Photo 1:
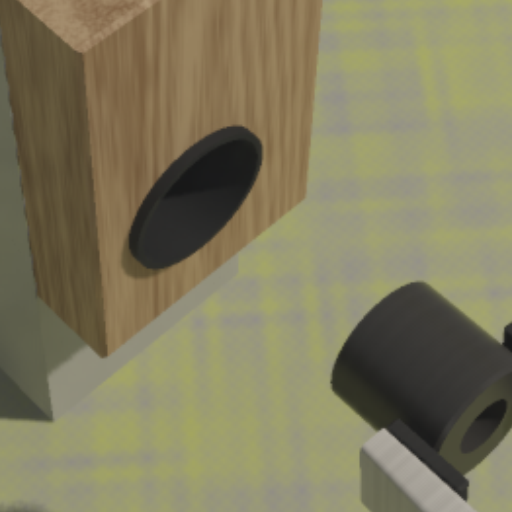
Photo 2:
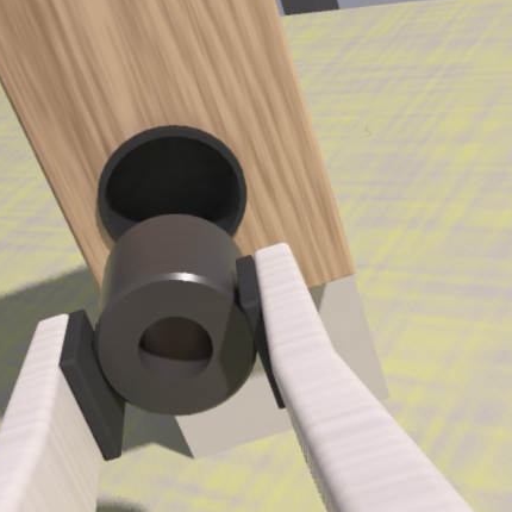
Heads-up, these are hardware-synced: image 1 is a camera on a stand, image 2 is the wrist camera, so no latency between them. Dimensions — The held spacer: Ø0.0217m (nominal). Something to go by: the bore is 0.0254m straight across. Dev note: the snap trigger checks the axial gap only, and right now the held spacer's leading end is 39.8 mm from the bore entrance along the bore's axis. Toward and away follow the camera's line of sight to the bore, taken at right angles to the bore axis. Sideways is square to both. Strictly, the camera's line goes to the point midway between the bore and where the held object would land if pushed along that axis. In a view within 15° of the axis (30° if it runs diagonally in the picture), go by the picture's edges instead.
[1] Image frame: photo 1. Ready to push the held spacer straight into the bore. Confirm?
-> No. Swing the held spacer's rear end 6 degrees away from the camera, pivoting on its leading end. Move the held spacer 3 mm down in the image and 6 mm away from the camera. Then slide it straight in.
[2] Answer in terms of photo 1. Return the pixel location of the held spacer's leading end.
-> [383, 340]
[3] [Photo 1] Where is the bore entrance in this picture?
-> [201, 202]
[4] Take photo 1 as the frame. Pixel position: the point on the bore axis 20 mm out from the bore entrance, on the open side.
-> [288, 279]
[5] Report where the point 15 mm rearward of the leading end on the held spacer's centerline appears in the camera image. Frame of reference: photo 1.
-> [455, 402]
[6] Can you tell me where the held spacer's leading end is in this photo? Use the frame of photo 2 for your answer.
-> [175, 281]
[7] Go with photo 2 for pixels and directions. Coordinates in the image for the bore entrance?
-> [172, 200]
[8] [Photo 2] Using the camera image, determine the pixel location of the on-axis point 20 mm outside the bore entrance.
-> [180, 252]
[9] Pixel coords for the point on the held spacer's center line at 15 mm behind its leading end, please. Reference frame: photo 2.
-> [175, 329]
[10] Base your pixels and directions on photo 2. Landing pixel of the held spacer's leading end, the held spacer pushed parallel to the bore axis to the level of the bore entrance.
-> [161, 170]
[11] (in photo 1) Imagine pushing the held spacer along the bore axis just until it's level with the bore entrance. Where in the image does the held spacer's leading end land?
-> [201, 179]
